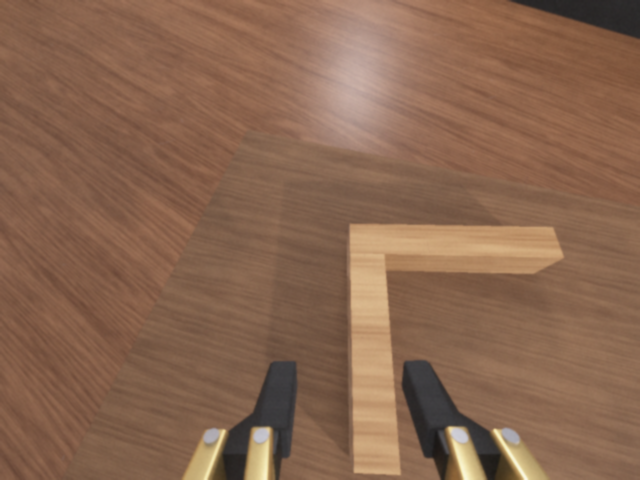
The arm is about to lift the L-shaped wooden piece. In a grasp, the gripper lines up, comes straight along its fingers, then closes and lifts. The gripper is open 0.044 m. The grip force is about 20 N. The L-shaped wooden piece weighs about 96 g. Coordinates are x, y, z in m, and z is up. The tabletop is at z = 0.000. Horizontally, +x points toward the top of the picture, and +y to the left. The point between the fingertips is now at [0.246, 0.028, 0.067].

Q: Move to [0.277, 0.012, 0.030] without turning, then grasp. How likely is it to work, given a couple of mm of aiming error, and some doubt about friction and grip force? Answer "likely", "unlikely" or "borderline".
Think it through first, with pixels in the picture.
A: Open fingertips: [332, 317] and [409, 317]
Their height above the table: 0.030 m
Way in: clear.
The fingers overlap it by 0.006 m from their tips.
Width at the pads: 0.021 m
Once gripped, the pads press on it head-on.
Weight: about 96 g
Center of mass: [412, 291]
The pads can hold that.
Answer: likely

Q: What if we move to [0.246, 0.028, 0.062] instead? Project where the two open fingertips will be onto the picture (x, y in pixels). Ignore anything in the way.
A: [298, 374] and [399, 374]

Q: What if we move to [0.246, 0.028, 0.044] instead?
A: [301, 375] and [391, 374]

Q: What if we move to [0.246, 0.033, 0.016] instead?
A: [297, 376] and [373, 375]

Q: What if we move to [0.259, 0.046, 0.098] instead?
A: [238, 332] and [366, 332]
